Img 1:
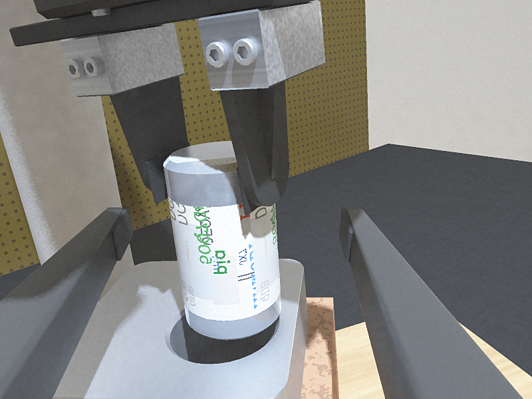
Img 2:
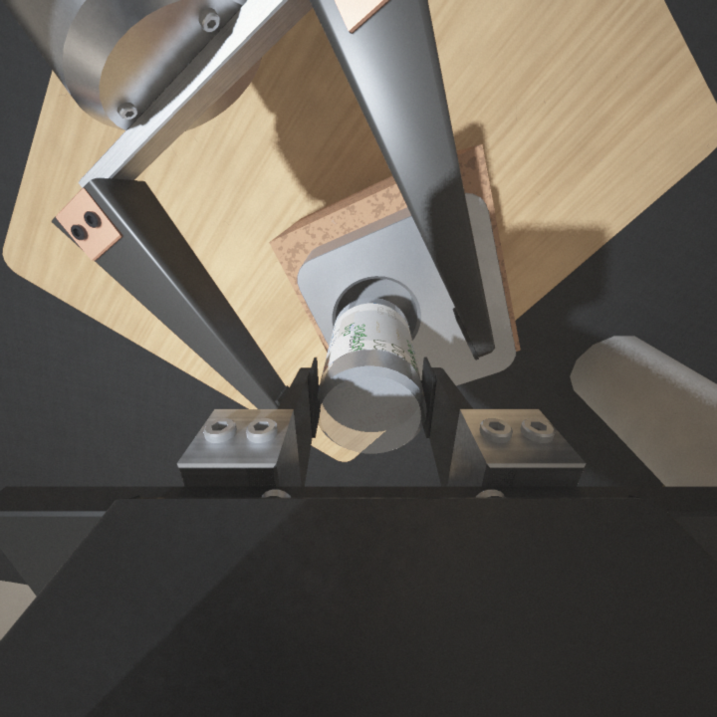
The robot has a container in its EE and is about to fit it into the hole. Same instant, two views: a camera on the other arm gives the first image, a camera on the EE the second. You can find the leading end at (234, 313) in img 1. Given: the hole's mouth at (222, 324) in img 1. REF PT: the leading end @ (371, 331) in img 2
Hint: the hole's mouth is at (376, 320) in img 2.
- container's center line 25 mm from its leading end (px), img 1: (228, 252)
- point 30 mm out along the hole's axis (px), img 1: (210, 251)
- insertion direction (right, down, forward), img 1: [0.10, 0.94, 0.33]
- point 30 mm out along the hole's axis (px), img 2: (380, 350)
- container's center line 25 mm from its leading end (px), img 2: (370, 358)
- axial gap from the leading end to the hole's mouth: 2.8 mm
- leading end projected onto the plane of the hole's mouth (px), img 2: (371, 329)
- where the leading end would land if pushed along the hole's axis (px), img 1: (235, 319)
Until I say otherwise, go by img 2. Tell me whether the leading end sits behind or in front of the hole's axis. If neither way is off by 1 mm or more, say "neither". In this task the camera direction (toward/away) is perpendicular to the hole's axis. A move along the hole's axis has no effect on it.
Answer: behind
